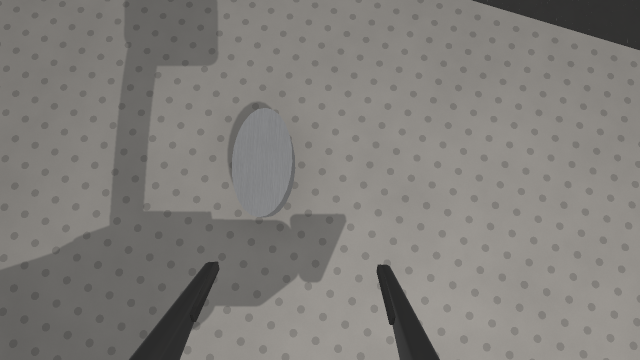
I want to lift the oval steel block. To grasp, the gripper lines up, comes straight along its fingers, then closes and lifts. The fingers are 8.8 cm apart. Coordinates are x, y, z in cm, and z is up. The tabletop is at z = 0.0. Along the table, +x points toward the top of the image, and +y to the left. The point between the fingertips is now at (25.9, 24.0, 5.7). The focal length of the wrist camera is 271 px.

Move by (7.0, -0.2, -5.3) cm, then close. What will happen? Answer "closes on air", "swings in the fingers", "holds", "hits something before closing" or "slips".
hits something before closing

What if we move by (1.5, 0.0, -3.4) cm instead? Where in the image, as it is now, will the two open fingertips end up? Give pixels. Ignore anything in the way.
(238, 234) and (365, 236)

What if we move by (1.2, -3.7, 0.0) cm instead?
(286, 243) and (441, 245)
